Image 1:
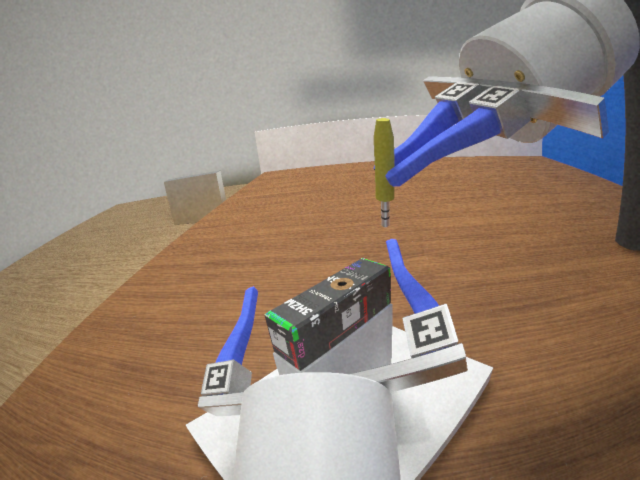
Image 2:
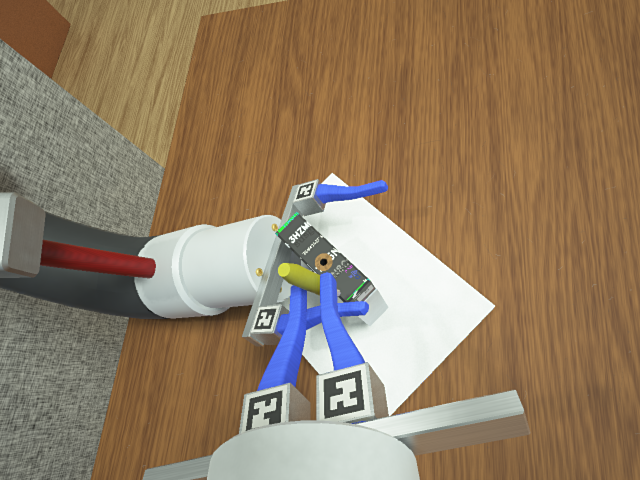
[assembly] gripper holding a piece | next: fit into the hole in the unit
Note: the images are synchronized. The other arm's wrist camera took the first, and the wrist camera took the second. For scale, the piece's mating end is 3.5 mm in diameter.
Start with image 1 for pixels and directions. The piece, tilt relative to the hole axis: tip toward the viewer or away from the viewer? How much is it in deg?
Away, 12°
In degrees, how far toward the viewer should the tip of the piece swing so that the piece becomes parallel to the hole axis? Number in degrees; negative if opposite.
+12
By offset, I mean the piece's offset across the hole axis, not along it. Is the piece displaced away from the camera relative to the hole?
Yes
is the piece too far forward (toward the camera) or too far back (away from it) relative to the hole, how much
too far back, 13.8 mm
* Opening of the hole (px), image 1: [342, 283]
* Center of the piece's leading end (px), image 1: [385, 226]
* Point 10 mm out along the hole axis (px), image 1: [340, 263]
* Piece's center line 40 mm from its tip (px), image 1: [383, 137]
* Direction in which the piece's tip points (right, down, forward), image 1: [0.11, 0.82, 0.56]
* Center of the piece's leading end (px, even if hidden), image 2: [337, 293]
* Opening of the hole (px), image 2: [323, 262]
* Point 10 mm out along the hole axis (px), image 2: [318, 256]
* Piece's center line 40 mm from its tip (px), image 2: [293, 274]
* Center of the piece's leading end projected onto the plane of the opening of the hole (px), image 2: [346, 301]
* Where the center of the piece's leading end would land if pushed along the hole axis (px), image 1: [386, 265]
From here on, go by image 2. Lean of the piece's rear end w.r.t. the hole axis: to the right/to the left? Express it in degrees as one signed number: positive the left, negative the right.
+12
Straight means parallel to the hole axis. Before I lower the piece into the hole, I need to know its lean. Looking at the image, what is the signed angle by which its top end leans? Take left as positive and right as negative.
12°
